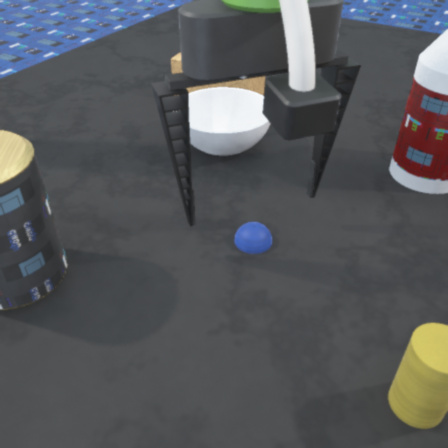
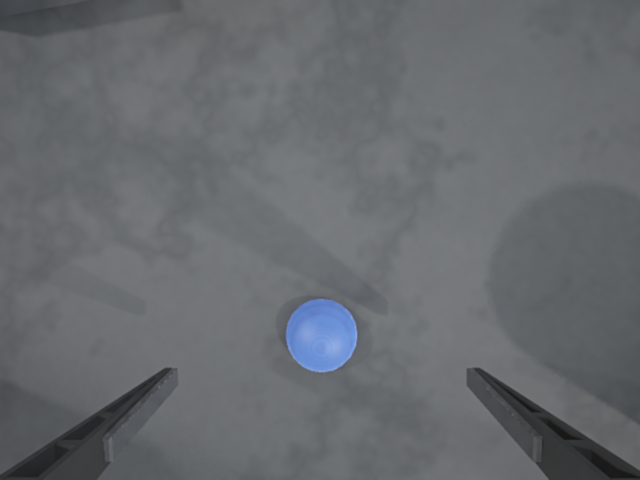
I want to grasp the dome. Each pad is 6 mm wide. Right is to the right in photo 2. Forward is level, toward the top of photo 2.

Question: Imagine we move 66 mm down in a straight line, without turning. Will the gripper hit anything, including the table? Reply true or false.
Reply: true
